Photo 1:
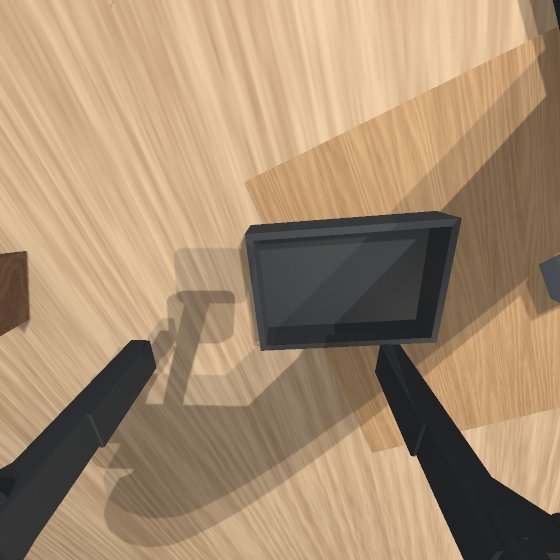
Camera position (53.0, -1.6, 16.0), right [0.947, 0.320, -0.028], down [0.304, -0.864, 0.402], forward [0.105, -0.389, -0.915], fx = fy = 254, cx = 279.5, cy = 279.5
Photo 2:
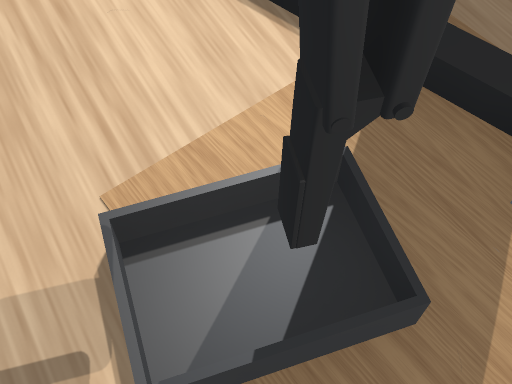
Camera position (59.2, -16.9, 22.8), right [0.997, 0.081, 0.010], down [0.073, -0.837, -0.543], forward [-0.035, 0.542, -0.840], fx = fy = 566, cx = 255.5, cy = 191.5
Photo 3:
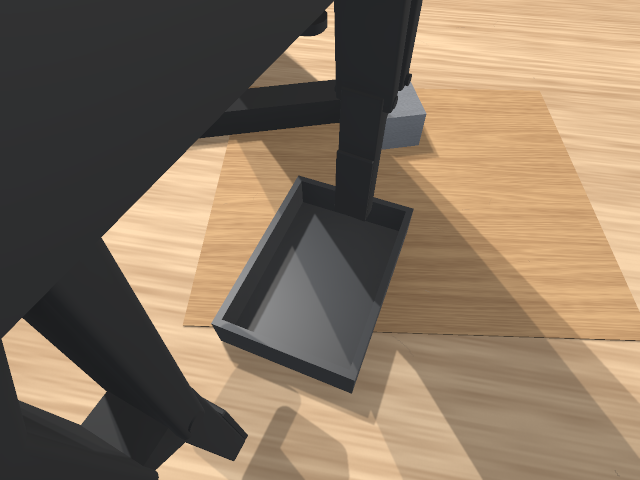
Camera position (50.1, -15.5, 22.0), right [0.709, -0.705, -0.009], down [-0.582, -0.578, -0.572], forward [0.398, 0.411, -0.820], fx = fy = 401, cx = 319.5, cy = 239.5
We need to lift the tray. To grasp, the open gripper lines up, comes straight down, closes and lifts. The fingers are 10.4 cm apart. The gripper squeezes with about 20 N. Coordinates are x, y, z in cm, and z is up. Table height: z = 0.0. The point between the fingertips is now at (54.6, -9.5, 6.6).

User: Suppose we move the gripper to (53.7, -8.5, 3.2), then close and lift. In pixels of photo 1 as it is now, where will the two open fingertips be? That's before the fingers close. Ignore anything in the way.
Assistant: (168, 297) and (350, 299)

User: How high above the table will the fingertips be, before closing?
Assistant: 3.2 cm

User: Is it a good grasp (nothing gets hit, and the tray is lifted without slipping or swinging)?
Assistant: No.

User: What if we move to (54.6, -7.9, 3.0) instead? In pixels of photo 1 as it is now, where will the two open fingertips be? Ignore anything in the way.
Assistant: (187, 291) and (369, 294)

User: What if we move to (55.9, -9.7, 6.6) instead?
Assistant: (180, 364) and (400, 368)

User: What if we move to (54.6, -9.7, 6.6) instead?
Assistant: (153, 357) and (374, 362)

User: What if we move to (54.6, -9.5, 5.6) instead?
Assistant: (163, 341) and (370, 344)
